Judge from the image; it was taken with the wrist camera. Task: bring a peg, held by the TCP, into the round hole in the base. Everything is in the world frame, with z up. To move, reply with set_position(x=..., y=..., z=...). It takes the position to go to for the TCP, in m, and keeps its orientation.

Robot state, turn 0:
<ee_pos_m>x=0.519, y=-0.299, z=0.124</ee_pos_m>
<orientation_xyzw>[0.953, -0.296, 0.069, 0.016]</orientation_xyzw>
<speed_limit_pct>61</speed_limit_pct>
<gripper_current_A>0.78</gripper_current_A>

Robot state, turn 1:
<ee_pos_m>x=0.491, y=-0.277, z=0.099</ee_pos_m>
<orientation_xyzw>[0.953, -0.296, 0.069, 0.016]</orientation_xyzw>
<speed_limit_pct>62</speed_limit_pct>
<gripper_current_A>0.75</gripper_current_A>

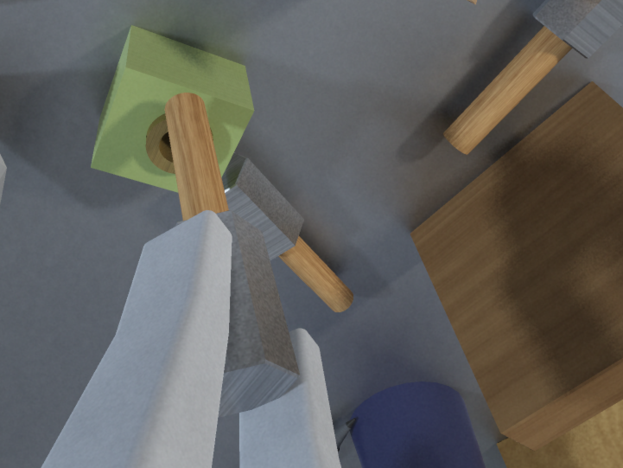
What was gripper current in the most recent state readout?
0.75 A
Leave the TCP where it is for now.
set_position(x=0.491, y=-0.277, z=0.099)
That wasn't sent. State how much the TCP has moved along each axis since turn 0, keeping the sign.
x=-0.028, y=0.022, z=-0.025
